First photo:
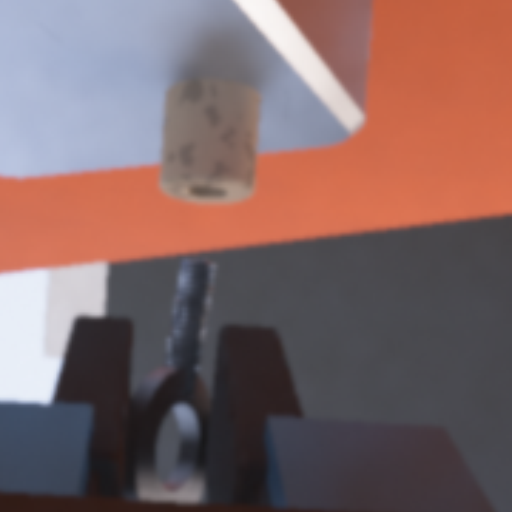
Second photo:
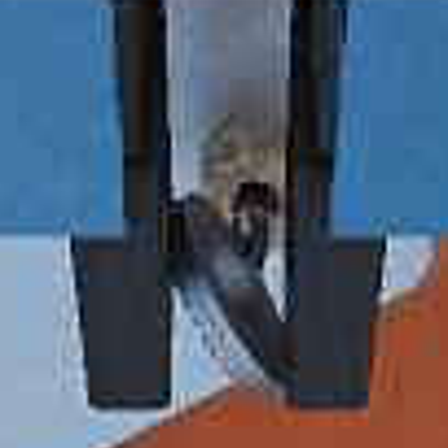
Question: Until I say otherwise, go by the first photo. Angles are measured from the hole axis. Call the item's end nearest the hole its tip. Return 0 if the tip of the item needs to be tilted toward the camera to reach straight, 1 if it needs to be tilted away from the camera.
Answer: 0

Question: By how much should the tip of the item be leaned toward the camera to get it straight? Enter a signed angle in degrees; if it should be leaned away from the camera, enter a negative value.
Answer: 6.6°

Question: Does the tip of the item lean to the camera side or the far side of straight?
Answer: It leans to the far side, by 6.6°.

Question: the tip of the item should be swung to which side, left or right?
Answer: left

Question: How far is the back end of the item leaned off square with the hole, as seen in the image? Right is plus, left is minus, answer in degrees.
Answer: -5.7°

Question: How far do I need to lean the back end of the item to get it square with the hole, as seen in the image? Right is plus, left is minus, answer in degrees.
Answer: 5.7°

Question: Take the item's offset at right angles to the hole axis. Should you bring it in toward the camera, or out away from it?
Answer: Out away from it
